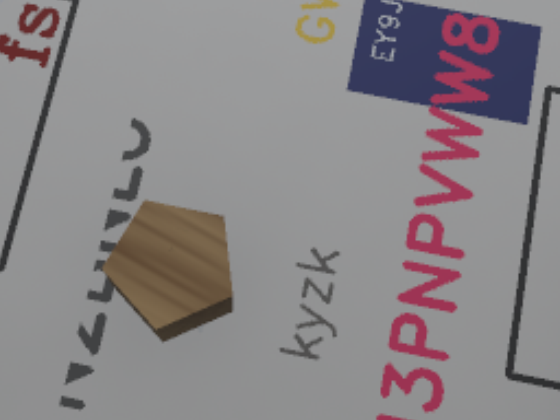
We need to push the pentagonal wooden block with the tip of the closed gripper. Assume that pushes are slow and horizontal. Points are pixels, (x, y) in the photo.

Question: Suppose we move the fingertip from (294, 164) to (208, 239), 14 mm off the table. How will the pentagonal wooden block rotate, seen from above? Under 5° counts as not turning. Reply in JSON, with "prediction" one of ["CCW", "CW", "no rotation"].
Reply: {"prediction": "no rotation"}
